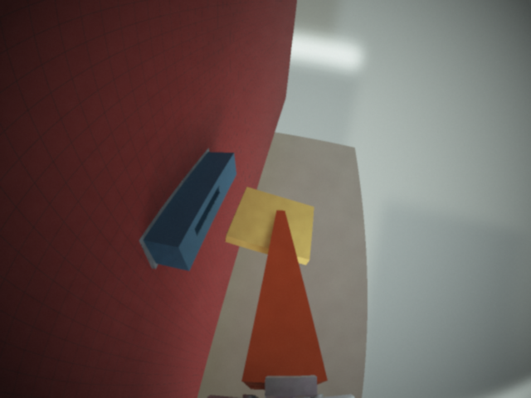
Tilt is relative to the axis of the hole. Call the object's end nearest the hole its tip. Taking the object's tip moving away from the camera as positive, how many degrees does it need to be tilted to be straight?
9°
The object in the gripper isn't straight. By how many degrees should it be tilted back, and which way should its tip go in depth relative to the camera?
9°, tip away from the camera
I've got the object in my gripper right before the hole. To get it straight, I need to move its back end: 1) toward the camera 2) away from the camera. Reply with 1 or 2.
1
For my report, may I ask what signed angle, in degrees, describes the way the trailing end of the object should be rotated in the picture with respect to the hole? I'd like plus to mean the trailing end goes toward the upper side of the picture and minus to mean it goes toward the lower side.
+11°
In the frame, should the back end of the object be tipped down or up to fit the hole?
up
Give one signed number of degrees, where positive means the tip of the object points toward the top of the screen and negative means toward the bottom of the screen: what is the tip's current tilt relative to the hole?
11
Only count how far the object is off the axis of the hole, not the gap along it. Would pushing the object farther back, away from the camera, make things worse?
No
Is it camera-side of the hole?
Yes.
